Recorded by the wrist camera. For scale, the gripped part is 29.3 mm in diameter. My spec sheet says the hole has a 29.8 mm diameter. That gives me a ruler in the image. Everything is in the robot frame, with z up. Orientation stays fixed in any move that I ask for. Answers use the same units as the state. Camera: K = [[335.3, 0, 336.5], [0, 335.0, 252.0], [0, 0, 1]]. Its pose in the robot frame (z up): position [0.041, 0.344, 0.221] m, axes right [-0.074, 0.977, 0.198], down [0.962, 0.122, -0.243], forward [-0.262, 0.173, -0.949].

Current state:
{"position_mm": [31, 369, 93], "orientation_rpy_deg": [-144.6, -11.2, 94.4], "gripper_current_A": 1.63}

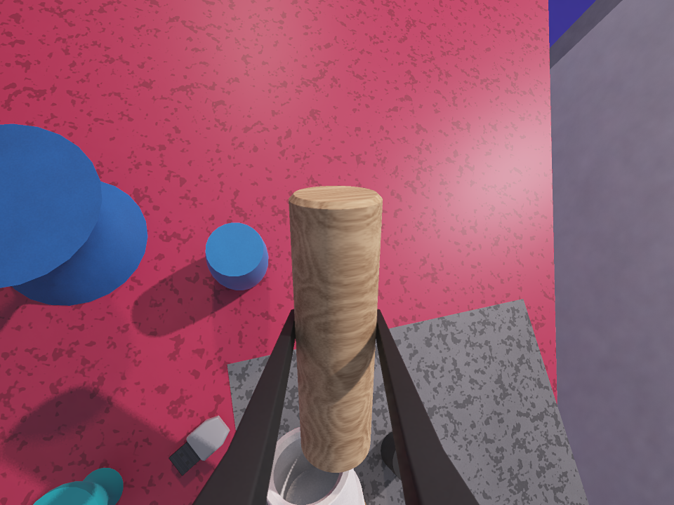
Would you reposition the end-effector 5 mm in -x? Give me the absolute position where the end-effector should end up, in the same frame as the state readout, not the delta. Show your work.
Now at [31, 369, 93]
Move by [-5, 0, 0]
x: 31 - 5 = 26
y: 369 + 0 = 369
z: 93 + 0 = 93
Answer: [26, 369, 93]
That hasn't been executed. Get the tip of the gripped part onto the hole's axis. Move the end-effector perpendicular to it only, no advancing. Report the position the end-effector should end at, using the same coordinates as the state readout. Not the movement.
[35, 355, 90]
